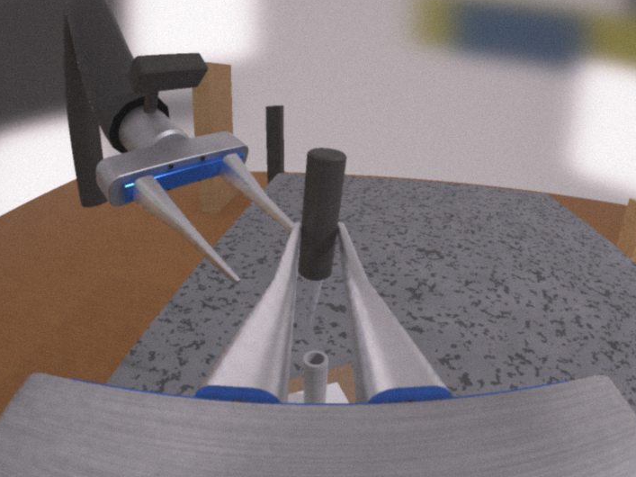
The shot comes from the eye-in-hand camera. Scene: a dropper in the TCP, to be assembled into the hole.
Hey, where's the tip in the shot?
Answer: [309, 324]
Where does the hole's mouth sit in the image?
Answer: [315, 358]
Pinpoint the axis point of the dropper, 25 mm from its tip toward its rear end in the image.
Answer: [312, 292]
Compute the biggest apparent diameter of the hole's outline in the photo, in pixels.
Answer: 18
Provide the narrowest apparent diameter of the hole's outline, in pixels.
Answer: 12
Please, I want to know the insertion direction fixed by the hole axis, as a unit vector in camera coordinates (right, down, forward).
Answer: [-0.01, 0.90, 0.44]
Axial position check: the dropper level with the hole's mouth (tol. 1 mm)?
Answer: no
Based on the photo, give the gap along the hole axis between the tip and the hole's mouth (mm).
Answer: 27
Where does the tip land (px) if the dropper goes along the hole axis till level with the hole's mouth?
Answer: [308, 356]
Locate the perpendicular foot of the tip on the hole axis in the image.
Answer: [316, 326]
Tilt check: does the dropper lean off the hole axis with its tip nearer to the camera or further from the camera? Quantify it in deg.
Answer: 6° further
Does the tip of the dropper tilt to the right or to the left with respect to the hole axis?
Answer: left
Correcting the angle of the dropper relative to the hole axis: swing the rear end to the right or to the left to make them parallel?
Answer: left
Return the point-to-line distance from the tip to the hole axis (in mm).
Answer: 5
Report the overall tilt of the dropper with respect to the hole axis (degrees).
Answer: 7
